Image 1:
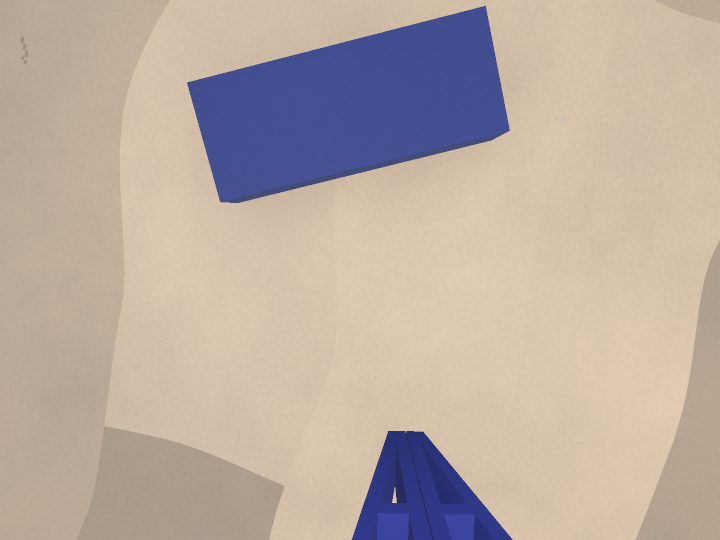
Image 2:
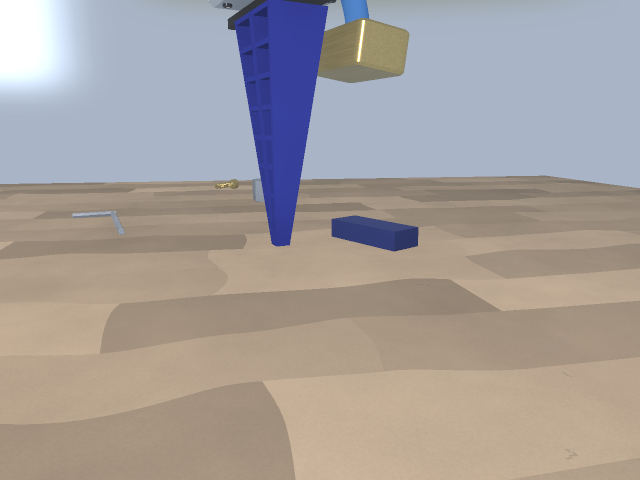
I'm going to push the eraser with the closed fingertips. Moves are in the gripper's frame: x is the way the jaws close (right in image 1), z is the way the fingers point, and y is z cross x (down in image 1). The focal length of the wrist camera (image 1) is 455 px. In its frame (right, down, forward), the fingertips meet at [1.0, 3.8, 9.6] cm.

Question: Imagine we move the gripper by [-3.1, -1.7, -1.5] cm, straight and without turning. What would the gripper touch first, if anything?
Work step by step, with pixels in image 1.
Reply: Path of the gripper's tip: [405, 448] to [236, 396]
Height above the table: 0.7 cm to 2.2 cm
Nothing is in the way.
Answer: Nothing

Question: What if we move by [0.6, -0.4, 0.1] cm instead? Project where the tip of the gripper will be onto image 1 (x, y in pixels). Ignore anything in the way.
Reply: [435, 429]
